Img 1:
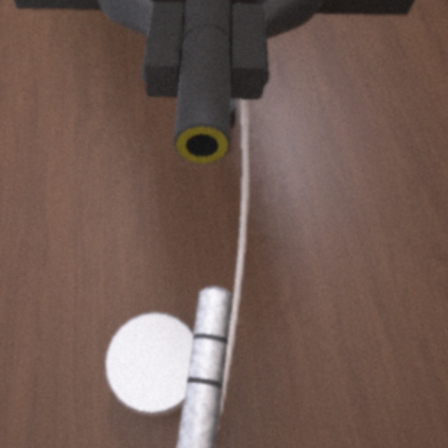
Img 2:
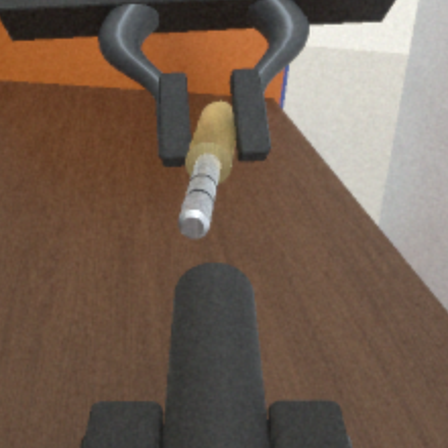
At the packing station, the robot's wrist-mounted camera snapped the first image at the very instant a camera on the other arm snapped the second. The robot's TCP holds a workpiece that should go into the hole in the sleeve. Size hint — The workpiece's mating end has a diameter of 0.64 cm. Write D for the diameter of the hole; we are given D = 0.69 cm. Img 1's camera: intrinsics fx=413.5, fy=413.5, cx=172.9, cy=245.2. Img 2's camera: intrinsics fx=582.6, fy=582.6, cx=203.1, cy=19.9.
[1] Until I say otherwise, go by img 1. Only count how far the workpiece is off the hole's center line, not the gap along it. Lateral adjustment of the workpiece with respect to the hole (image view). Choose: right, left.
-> Left

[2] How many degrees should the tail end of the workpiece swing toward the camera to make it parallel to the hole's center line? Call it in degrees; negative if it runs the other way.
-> 5

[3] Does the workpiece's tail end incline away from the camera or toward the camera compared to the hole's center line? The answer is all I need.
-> away

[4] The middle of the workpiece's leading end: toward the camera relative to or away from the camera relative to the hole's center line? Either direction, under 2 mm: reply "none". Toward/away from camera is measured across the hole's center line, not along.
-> away

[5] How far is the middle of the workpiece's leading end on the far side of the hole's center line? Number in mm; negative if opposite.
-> 9
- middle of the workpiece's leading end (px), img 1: (216, 290)
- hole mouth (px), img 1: (202, 145)
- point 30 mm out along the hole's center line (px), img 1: (196, 277)
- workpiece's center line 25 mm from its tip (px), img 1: (198, 433)
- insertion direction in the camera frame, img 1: [0.07, -0.87, 0.49]
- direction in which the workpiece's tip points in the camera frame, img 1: [0.16, -0.90, 0.40]
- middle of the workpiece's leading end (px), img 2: (192, 227)
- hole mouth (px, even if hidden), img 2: (214, 294)
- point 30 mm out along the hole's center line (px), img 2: (212, 185)
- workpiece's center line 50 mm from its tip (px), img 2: (215, 134)
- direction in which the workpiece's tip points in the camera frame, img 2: [-0.11, 0.18, -0.98]
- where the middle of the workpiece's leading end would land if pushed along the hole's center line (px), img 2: (187, 341)
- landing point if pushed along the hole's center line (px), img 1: (218, 173)
